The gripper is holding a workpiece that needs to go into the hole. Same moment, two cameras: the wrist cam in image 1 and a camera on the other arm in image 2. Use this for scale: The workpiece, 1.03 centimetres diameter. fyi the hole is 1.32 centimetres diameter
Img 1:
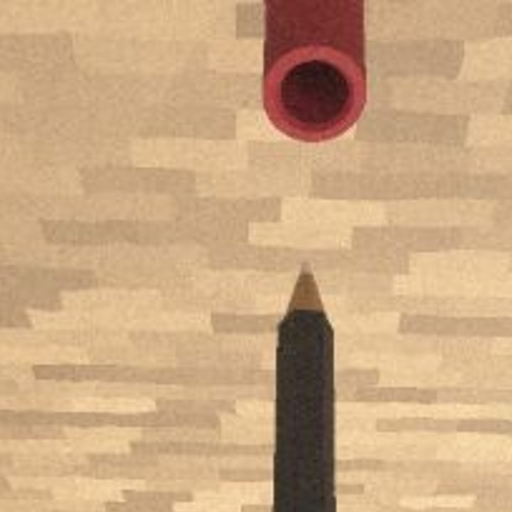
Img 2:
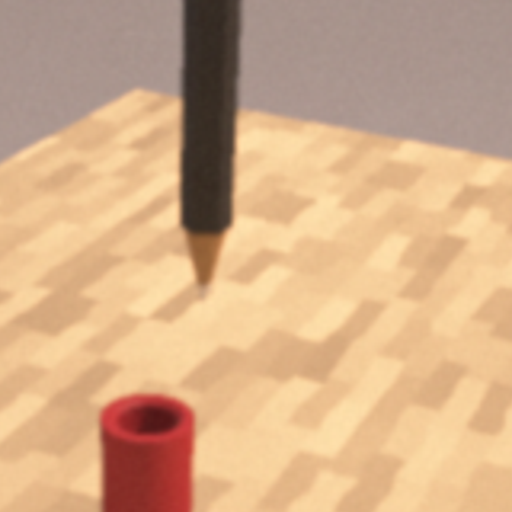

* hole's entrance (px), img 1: (314, 96)
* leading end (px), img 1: (305, 263)
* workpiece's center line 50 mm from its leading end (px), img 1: (304, 486)
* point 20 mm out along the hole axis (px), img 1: (314, 169)
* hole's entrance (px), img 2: (147, 416)
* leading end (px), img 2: (203, 300)
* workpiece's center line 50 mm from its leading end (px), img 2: (211, 46)
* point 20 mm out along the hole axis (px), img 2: (148, 331)
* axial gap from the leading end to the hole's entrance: 30.4 mm
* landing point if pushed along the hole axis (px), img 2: (199, 433)
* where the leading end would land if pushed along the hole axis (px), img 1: (306, 153)

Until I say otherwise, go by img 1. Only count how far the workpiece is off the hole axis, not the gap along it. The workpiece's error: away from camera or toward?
Away from the camera.

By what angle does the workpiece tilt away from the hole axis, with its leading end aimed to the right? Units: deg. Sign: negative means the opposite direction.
0

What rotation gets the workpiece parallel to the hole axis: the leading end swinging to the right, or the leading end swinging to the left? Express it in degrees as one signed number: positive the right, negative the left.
0

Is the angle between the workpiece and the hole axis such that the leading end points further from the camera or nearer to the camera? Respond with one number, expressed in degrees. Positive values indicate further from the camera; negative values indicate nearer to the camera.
0

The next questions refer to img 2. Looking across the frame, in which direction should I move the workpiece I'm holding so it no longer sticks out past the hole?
To the left.

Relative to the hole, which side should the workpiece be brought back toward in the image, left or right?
Left
